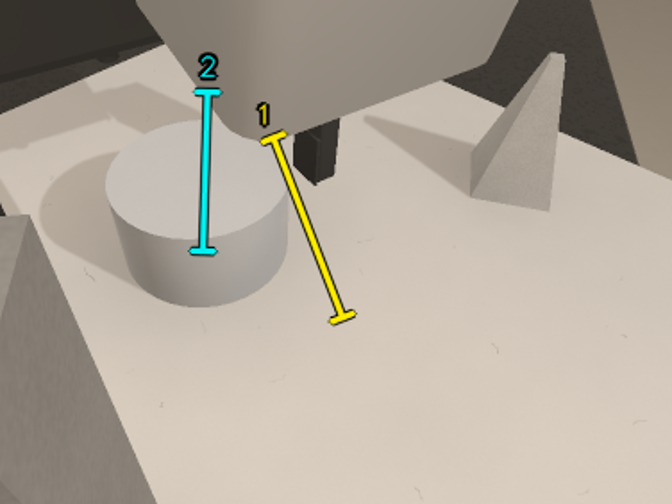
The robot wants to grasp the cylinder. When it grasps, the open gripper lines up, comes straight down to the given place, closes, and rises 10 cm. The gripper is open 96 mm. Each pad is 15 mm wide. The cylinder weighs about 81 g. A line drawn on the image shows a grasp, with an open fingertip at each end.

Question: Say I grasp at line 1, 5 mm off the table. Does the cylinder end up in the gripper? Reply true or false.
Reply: false
